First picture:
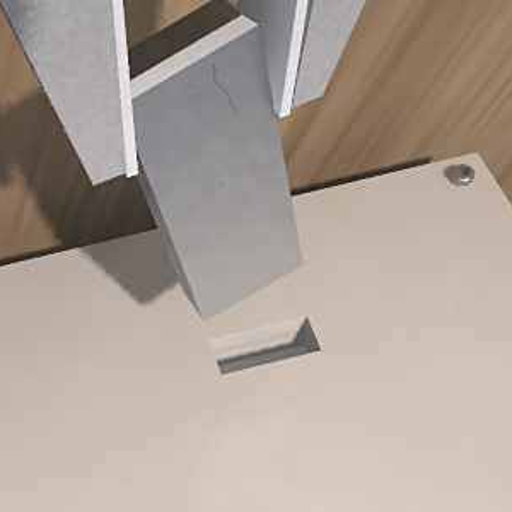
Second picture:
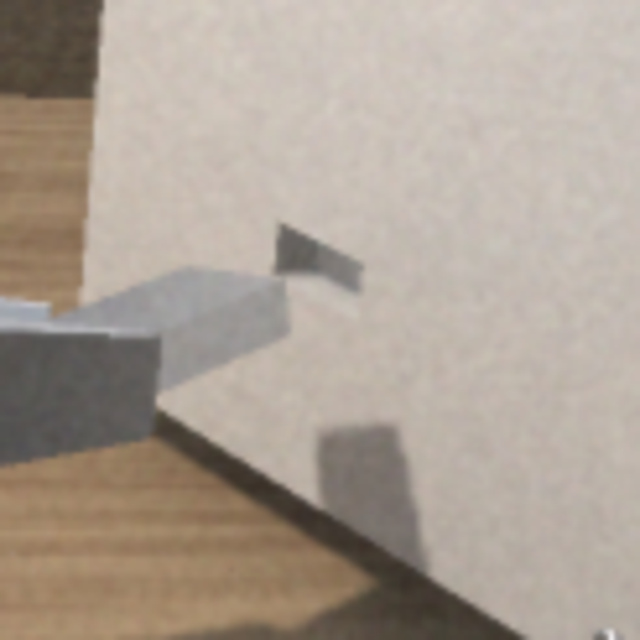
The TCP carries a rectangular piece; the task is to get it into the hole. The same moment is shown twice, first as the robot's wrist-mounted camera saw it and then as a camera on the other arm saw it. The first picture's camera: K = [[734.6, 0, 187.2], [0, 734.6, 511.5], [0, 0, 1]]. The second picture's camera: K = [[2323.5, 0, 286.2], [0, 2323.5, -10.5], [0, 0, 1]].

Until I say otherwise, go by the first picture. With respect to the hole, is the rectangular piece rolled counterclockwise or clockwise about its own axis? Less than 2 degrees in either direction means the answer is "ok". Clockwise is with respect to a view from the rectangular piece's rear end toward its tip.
Counterclockwise
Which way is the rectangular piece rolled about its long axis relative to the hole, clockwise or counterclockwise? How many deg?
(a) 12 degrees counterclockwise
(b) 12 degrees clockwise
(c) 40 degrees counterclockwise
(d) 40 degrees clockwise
a
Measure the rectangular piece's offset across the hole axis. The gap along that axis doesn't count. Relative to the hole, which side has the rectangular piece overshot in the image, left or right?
Left
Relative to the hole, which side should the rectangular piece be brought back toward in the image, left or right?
Right
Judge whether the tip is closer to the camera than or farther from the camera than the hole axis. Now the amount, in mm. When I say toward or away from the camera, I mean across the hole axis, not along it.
1.3 mm closer
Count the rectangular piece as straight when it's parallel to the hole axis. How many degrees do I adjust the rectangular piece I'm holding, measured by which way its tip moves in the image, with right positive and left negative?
-11°
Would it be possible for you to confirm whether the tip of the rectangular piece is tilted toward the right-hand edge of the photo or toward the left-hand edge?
It is tilted toward the right-hand edge.
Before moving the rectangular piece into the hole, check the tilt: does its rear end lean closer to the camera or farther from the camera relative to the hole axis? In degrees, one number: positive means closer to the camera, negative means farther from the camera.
+1
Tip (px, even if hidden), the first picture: (244, 283)
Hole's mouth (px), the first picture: (264, 344)
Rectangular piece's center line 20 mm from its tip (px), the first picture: (210, 171)
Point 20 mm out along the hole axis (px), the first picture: (265, 252)
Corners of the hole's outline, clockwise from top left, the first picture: (209, 339), (307, 315), (321, 350), (221, 375)
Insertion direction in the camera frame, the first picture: [0.09, 0.45, 0.89]
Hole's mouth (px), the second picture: (317, 270)
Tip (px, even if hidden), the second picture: (243, 297)
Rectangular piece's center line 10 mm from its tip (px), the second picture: (191, 319)
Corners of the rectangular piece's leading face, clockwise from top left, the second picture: (199, 272), (285, 284), (288, 323), (203, 310)
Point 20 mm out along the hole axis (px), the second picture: (198, 297)
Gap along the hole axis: 15.5 mm
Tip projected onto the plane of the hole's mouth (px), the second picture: (334, 276)
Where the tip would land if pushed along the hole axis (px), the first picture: (245, 351)
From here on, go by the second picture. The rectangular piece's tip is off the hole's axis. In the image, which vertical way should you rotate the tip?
Down
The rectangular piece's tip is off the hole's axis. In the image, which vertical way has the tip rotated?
Up
